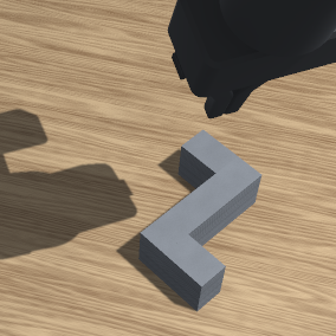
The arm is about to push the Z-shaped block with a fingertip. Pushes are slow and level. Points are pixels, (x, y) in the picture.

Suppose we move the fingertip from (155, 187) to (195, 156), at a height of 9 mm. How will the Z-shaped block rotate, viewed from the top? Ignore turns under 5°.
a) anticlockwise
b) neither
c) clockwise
c
